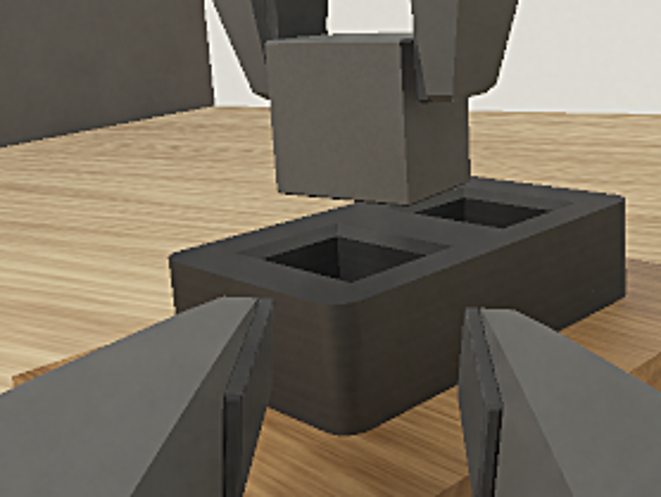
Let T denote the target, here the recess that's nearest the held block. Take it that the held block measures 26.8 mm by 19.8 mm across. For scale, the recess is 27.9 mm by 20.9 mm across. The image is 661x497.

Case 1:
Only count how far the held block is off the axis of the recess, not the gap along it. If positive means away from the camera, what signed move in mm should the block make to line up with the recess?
+8 mm
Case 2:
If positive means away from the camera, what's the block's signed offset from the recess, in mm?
-8 mm
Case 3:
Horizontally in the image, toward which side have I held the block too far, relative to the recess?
The right.
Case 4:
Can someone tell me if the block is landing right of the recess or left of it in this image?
It's landing right of it.
